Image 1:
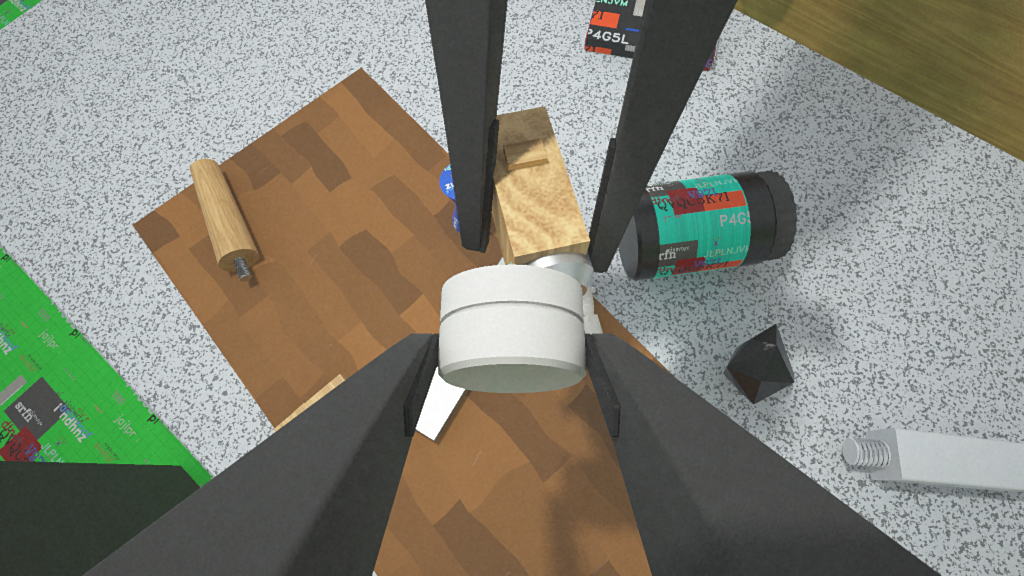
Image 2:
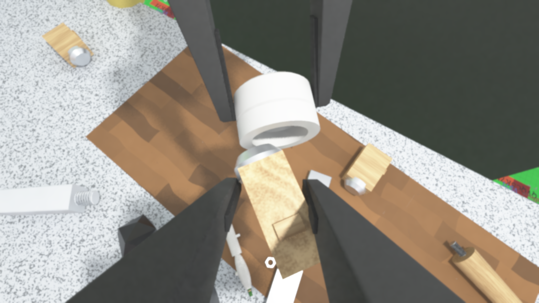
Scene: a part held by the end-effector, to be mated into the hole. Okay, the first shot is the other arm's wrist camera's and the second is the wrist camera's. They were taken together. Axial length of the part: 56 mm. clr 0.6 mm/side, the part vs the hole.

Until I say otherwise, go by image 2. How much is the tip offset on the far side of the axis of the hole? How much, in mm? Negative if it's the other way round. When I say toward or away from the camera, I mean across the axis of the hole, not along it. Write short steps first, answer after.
Image 2: tip at (254,152), hole at (280,137)
Image 1: tip at (555,298), hole at (512,293)
Let g be the gap along the axis, d the offset away from image 2's camera, and s the offset to the right in image 2
s ≈ -13.3 mm
In image 2 it looks 4.9 mm out along the axis: 0.95 g + 0.32 d + 0.02 s = 4.9
In image 1 it looks -1.3 mm out along the axis: 0.93 g - 0.36 d + 0.02 s = -1.3
Solving: g = 2.4 mm, d = 9.0 mm
Answer: 9.0
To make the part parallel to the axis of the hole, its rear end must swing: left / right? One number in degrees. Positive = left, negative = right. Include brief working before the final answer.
Tip at (254,152)
50 mm back along its center line: (296,249)
If it were straight, that would be at (272,257)
The difference has a component of 25.3 px right
At about 2.21 px/mm, that's 25.3 / 2.21 = 11.4 mm
Its rear end leans asin(11.4 / 50) = 13° that way, so its tip points left
Answer: 13
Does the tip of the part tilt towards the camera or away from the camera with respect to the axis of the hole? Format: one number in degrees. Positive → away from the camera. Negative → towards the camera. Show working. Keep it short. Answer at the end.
If it were straight, the part would be seen about 73° from end-on
It's seen about 75° from end-on
Its rear end leans 75 - 73 = 2° away from the camera, so its tip points towards the camera
Answer: -2
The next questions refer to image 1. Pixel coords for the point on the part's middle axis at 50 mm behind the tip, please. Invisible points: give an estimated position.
(516,161)
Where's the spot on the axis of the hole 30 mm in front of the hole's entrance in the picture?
(512,199)
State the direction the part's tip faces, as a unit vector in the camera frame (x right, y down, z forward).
[0.23, 0.90, -0.38]
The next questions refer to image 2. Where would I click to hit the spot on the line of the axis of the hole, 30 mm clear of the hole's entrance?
(292,200)
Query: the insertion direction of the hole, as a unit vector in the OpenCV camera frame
[-0.17, -0.94, 0.28]
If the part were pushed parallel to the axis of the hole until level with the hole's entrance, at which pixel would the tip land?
(254,148)
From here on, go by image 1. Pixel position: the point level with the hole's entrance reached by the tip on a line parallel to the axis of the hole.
(556,305)
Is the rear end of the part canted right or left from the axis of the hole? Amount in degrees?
Left, 13 degrees
